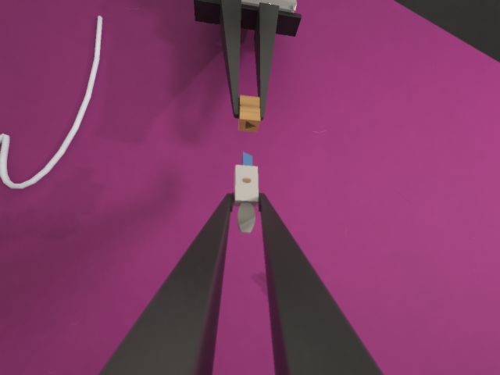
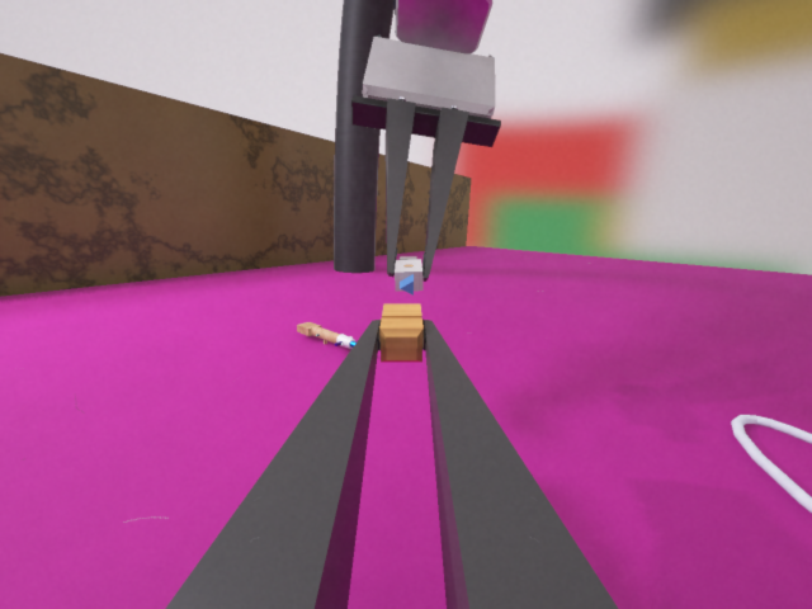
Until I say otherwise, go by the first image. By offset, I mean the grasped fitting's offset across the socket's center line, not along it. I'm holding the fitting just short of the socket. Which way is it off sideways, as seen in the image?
Left.

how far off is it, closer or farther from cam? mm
closer, 3.8 mm

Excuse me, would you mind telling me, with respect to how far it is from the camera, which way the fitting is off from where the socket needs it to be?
Too near the camera
